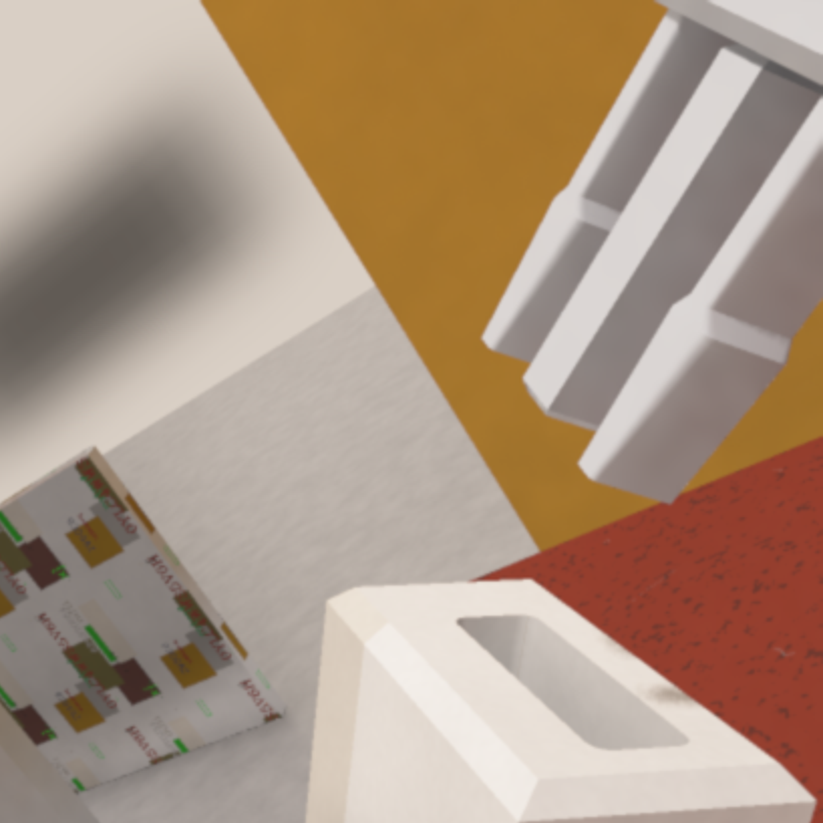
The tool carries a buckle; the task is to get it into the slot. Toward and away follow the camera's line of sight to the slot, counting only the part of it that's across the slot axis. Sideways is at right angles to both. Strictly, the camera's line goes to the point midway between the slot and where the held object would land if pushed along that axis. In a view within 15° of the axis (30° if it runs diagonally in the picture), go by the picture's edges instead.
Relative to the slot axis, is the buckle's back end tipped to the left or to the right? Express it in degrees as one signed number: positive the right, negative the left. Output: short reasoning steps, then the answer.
Leading end at (569, 413)
20 mm back along its center line: (794, 61)
If it were straight, that would be at (636, 29)
The difference has a component of 163.6 px to the right
At about 21.37 px/mm, that's 163.6 / 21.37 = 7.7 mm
Its back end leans asin(7.7 / 20) = 23° that way, so its leading end points to the left
=> 23

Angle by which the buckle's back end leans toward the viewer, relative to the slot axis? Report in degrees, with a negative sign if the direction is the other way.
5

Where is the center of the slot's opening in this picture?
(560, 674)

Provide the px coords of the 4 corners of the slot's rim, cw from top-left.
(450, 617), (532, 613), (698, 745), (595, 751)

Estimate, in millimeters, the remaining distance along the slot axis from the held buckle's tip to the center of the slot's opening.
16.8 mm

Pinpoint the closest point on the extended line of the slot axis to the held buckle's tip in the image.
(609, 415)

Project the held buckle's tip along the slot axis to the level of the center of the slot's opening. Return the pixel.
(523, 670)

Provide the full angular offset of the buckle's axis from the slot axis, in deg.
23°
